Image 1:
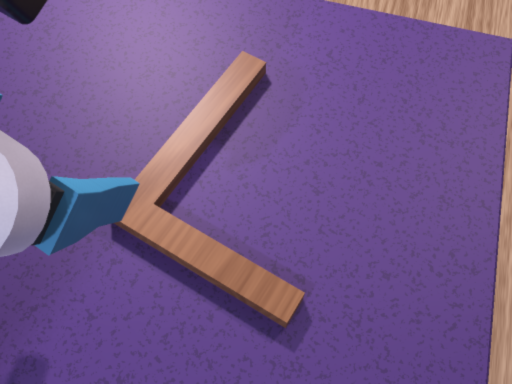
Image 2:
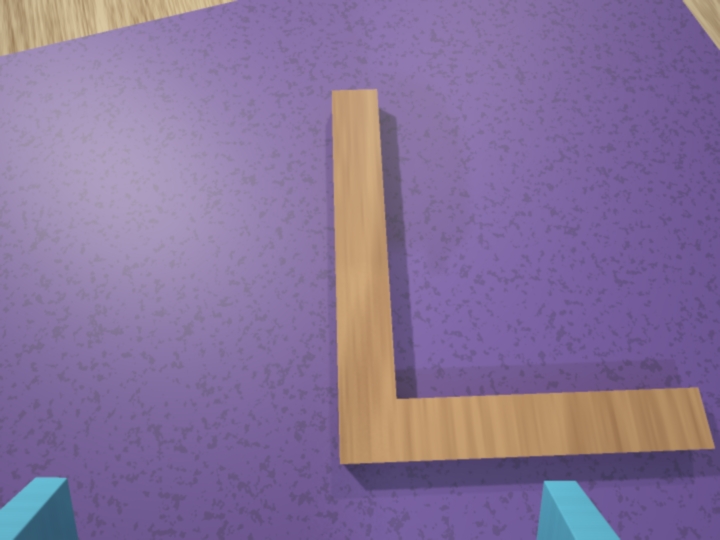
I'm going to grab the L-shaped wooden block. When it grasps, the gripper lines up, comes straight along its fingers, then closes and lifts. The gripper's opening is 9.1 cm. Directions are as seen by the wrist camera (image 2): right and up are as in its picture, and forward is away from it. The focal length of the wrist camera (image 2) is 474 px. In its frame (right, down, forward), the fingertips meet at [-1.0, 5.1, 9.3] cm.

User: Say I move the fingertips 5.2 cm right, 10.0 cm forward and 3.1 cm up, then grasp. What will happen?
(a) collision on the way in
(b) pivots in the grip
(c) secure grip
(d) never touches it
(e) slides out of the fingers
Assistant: a
